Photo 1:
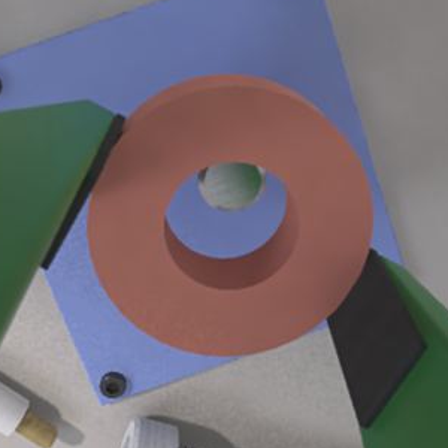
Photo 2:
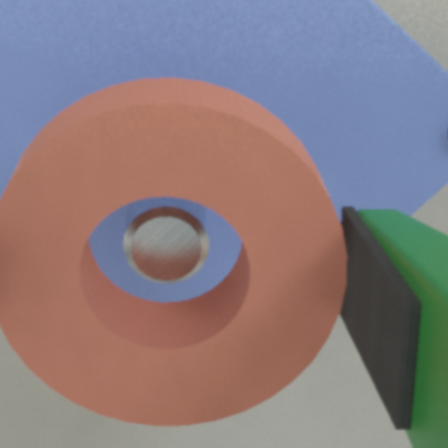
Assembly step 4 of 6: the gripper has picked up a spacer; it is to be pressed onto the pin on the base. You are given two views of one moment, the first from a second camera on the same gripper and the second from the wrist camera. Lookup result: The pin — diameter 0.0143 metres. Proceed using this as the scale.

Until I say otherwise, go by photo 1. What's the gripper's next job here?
It's lined up and straight, so slide it straight on.
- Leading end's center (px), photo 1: (225, 201)
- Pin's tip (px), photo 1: (233, 181)
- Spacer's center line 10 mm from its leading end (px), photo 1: (230, 220)
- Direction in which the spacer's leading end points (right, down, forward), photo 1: [-0.07, -0.19, 0.98]
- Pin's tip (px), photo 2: (166, 249)
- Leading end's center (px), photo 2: (165, 234)
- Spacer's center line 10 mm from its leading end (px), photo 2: (164, 264)
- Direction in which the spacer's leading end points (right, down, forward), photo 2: [0.04, -0.29, 0.96]
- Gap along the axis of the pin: 2.1 mm
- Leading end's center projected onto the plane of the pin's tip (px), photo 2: (165, 228)
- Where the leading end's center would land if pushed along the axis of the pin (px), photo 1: (224, 197)
